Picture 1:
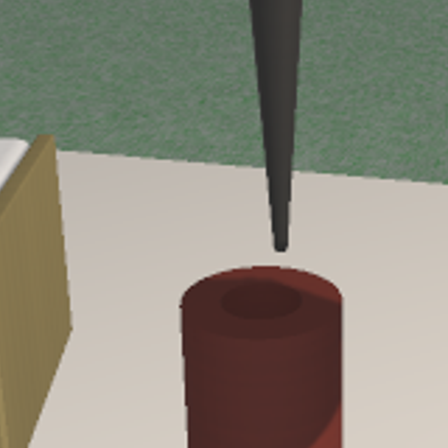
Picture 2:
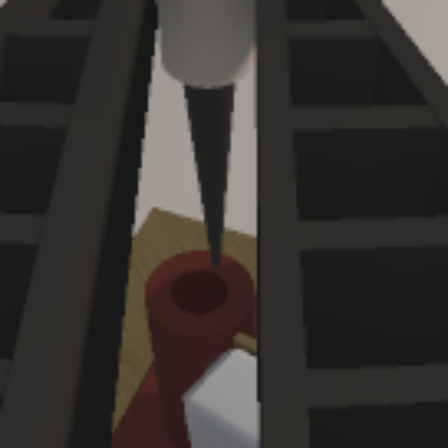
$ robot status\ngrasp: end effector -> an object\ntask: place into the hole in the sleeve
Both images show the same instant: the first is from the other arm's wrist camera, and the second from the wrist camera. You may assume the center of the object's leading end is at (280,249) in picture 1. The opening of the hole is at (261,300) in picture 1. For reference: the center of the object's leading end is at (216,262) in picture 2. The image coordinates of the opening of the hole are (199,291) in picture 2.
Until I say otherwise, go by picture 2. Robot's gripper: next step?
Move the object 3.1 mm left. Then push it straight in.
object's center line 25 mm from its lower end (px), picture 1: (276,36)
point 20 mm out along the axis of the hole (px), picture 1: (257,142)
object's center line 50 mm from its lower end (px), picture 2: (207,31)
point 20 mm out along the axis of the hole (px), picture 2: (194,218)
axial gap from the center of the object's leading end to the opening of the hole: 7.6 mm
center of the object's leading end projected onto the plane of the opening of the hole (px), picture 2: (217,288)
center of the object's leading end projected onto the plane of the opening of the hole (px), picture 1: (281,307)
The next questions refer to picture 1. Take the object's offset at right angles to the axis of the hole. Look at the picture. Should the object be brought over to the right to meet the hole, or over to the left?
left
